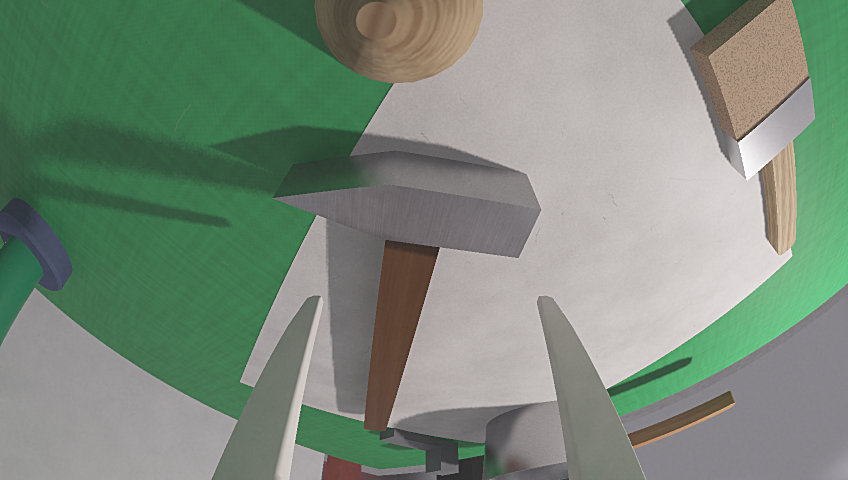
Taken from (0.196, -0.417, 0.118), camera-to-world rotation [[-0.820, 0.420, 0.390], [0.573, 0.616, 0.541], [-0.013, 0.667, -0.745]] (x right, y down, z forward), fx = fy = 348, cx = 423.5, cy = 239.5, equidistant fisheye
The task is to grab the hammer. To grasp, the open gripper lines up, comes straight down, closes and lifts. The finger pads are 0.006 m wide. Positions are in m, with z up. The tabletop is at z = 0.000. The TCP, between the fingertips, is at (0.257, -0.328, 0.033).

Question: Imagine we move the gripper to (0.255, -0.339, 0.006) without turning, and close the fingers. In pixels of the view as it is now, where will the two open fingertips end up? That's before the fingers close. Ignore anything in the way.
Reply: (321, 235) and (518, 235)

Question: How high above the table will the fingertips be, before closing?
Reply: 0.006 m

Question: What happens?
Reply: It's held firmly, and lifts cleanly.

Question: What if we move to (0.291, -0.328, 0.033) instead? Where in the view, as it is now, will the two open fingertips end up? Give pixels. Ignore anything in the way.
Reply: (276, 322) and (465, 327)

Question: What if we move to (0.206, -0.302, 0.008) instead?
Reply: (460, 244) and (635, 243)
